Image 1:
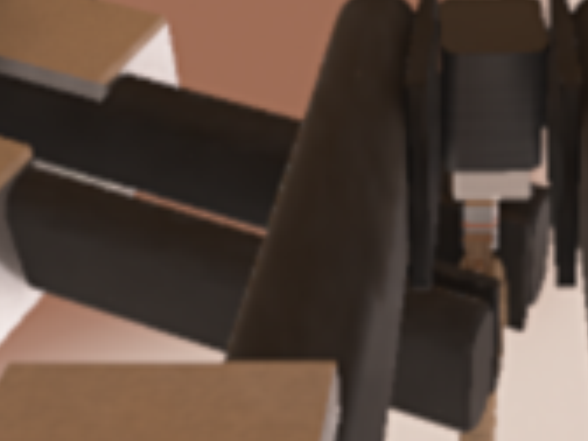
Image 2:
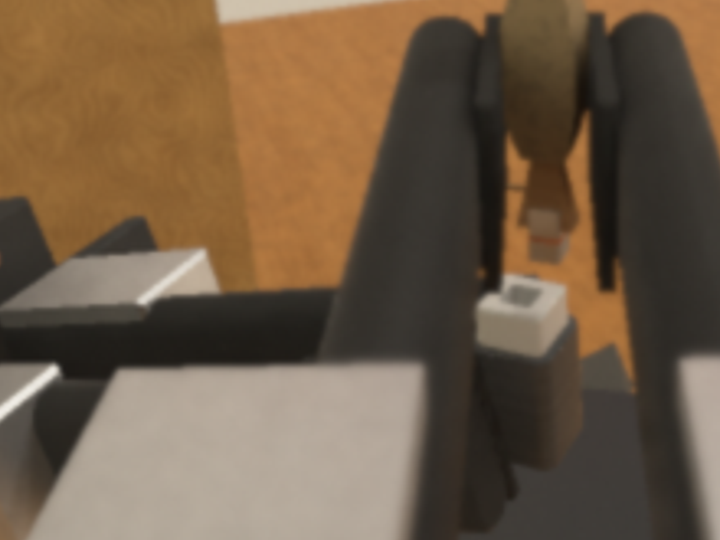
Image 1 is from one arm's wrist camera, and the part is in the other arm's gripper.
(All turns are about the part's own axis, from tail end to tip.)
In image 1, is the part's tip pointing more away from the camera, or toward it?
Toward
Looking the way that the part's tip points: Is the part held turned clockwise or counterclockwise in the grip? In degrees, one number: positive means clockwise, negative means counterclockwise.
+18
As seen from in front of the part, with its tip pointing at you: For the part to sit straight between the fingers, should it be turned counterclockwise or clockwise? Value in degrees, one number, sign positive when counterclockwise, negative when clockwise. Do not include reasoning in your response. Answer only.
-18
